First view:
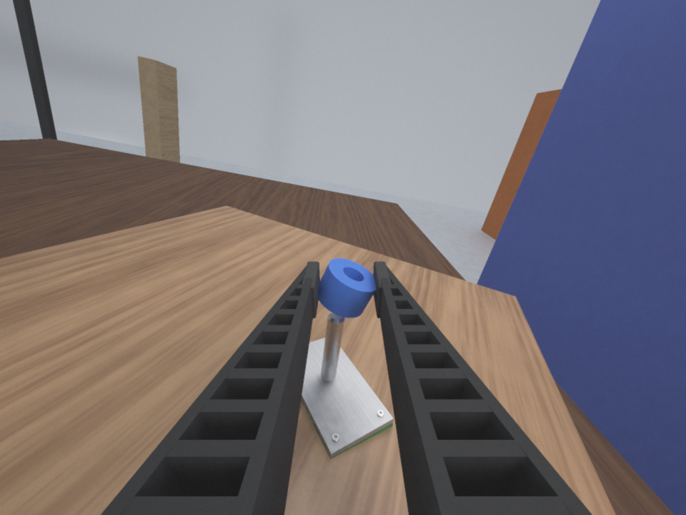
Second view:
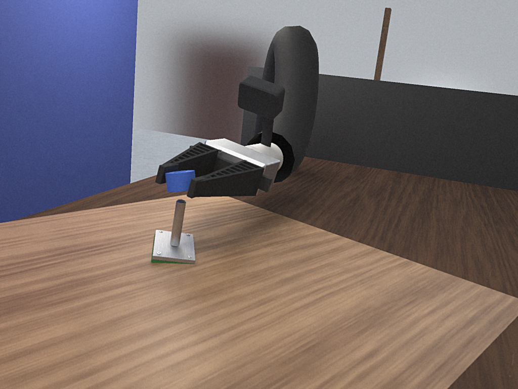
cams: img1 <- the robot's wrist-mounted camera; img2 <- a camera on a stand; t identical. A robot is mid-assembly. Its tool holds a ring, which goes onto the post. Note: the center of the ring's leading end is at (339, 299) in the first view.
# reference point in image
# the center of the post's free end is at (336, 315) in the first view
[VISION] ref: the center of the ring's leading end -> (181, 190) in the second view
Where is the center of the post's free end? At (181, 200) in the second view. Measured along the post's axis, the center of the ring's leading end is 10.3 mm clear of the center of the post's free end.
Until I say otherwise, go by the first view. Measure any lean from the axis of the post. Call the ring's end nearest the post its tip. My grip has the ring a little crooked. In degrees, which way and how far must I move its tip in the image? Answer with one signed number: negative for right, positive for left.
-17°

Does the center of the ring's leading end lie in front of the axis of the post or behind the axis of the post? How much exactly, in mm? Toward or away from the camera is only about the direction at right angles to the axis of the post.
0.9 mm behind
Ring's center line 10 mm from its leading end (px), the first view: (347, 285)
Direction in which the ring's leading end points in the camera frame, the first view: [-0.41, 0.81, 0.41]
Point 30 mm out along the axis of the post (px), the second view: (185, 170)
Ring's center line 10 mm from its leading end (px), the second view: (180, 179)
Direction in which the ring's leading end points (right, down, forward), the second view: [0.09, 0.99, 0.12]
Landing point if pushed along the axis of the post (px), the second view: (180, 200)
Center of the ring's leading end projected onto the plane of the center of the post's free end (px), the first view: (337, 314)
